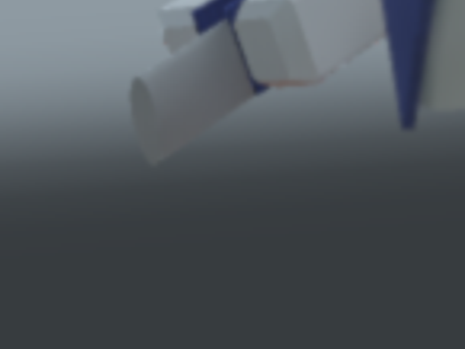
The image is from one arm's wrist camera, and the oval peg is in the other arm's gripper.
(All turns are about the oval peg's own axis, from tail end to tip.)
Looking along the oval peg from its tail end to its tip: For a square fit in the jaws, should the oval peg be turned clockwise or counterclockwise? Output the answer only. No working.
clockwise
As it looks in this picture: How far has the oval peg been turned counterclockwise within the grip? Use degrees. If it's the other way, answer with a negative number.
-15.3
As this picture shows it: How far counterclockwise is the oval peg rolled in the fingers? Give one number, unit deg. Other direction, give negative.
-15.3
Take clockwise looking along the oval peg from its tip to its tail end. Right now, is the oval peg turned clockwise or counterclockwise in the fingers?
clockwise
